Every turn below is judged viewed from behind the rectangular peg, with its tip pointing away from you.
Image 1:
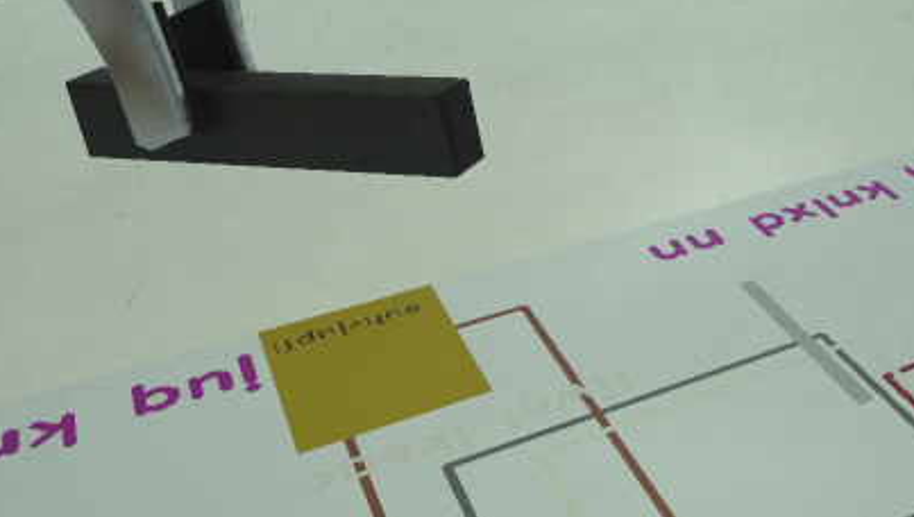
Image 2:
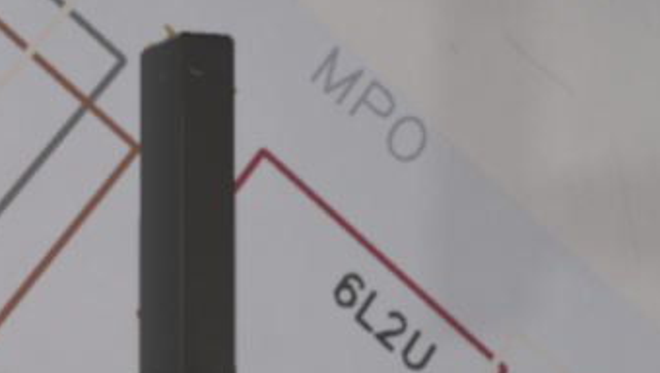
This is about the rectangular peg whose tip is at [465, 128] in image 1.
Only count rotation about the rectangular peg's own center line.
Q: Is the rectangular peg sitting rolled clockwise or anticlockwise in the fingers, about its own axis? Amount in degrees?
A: Clockwise, 14.0 degrees
